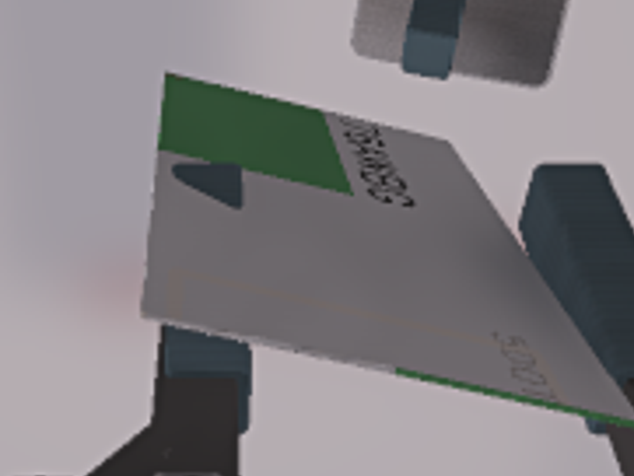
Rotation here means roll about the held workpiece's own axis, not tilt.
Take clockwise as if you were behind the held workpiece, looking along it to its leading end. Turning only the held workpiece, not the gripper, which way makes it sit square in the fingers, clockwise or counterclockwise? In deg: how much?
14 degrees counterclockwise
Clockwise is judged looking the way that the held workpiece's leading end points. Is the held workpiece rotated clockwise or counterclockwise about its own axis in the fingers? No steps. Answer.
clockwise
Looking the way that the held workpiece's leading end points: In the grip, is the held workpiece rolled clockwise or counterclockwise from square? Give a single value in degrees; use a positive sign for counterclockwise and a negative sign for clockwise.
-14
